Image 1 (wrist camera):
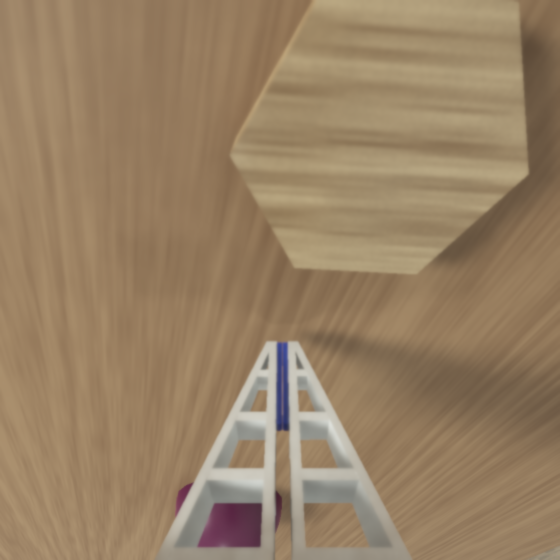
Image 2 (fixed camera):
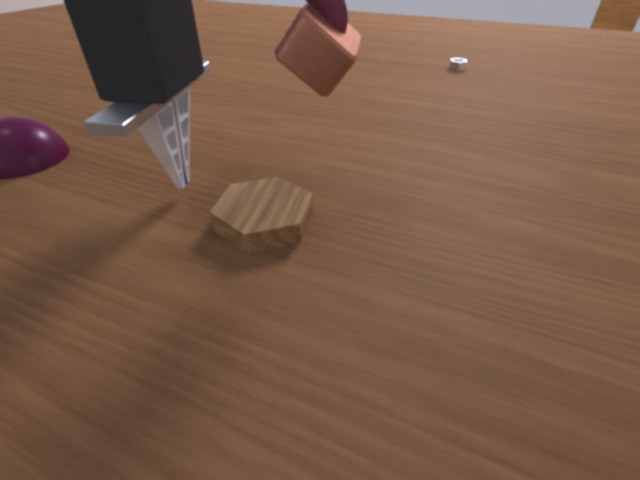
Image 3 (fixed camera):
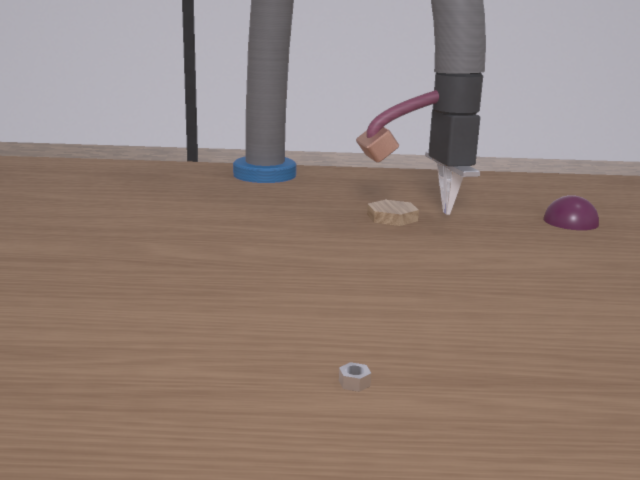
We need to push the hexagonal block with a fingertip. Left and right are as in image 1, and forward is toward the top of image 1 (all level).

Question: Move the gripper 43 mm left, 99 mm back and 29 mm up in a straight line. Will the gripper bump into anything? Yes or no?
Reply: No
